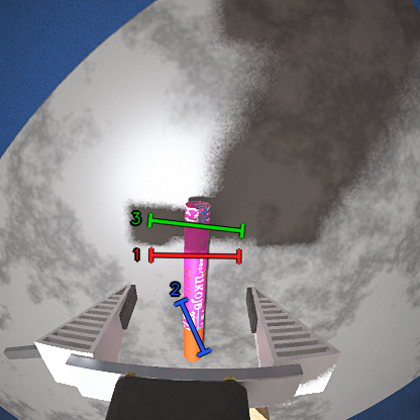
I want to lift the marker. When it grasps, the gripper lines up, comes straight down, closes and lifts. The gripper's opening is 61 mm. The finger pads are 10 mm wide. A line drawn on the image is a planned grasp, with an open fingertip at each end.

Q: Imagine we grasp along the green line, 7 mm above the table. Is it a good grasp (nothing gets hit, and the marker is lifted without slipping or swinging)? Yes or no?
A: Yes
